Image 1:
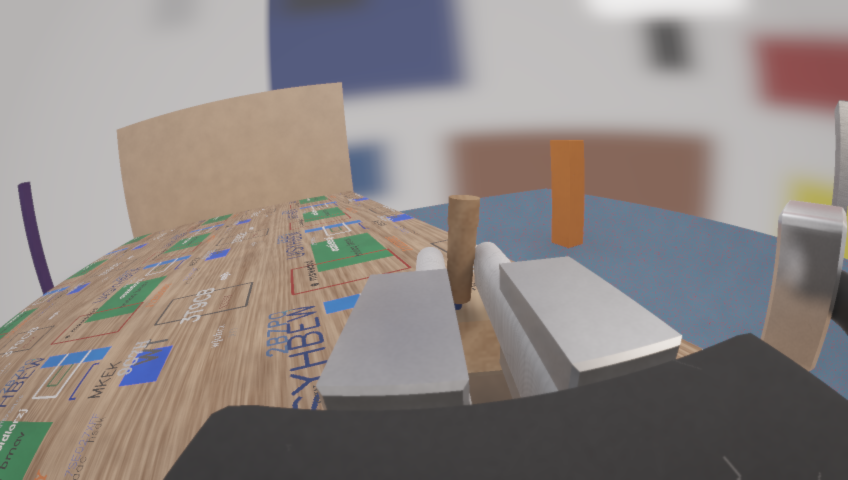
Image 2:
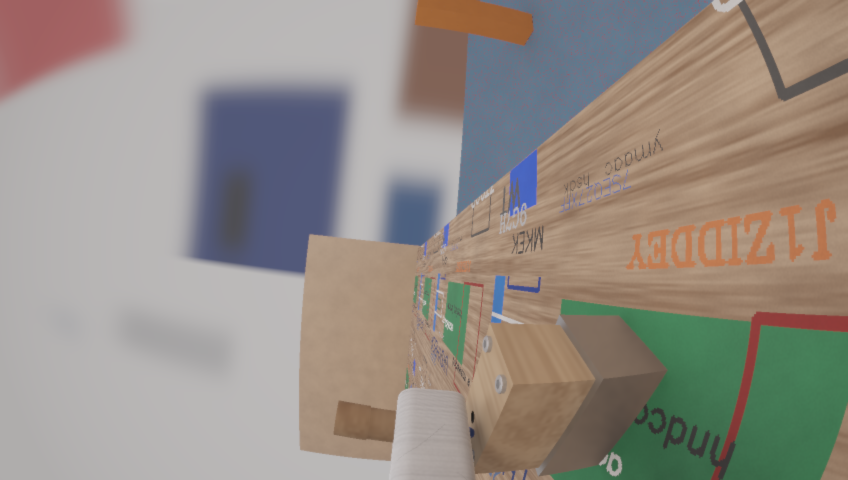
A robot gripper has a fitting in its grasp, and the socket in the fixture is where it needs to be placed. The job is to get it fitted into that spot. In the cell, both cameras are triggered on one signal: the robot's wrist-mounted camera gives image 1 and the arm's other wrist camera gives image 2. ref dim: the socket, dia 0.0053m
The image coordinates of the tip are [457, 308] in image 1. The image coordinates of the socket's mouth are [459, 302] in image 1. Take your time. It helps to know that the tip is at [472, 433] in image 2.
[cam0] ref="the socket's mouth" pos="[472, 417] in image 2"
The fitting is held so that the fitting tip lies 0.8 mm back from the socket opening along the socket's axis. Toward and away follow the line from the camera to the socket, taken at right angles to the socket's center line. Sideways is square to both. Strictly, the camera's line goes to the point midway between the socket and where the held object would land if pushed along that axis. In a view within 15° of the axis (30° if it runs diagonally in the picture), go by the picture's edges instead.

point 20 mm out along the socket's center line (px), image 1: [457, 263]
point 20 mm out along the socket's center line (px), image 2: [421, 416]
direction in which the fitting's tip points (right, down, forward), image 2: [0.97, 0.21, 0.15]
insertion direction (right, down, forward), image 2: [0.99, 0.10, 0.10]
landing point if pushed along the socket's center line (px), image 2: [474, 433]
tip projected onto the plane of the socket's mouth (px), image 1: [457, 309]
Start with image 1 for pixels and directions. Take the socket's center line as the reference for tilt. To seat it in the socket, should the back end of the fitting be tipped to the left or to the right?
left
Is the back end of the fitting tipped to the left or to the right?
right
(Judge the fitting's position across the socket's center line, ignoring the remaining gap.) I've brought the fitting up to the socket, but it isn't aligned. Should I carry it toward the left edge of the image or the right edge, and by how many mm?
The right edge, 1.1 mm
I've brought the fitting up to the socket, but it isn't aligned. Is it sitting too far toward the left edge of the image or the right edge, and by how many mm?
The left edge, 1.1 mm
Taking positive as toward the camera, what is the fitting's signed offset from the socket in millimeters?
+7.2 mm
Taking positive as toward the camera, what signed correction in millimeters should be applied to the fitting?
-7.2 mm
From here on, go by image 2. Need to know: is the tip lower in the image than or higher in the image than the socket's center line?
lower
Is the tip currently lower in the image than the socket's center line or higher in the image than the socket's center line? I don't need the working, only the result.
lower
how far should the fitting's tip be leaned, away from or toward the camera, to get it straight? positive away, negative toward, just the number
-6°
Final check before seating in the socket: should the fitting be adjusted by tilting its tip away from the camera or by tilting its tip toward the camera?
It should be adjusted by tilting its tip 6° toward the camera.
